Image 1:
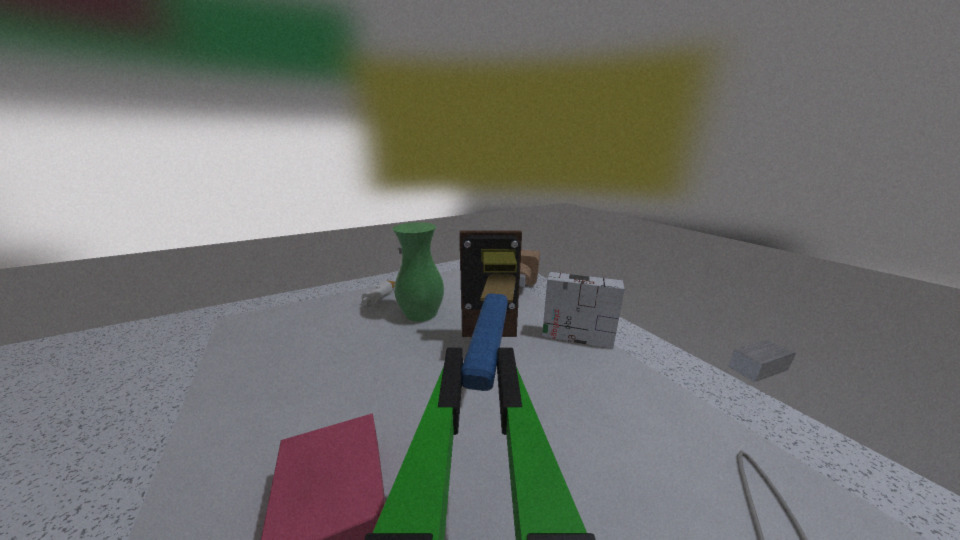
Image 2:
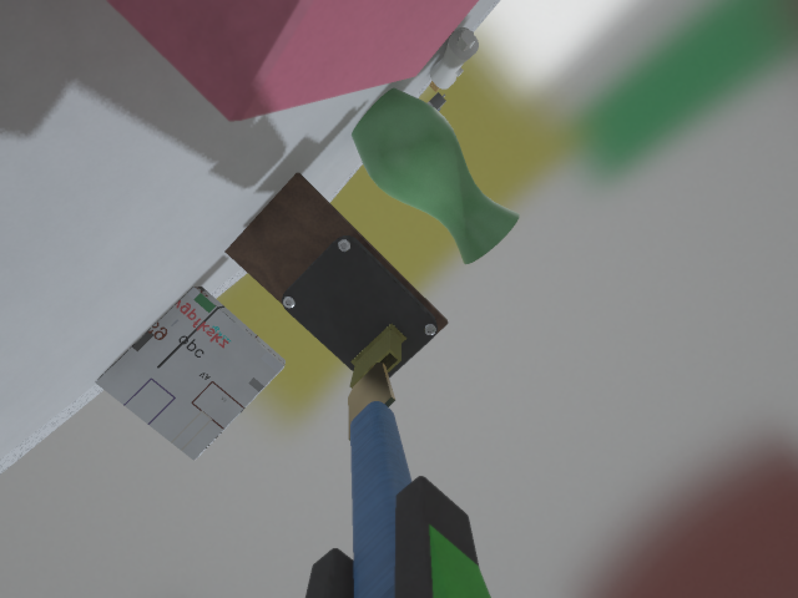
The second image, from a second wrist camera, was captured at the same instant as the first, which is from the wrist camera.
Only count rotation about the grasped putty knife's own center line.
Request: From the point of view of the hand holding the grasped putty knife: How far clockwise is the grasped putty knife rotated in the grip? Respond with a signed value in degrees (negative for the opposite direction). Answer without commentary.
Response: 0

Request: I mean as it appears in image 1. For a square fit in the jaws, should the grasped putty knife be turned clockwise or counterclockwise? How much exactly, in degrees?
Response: 0°
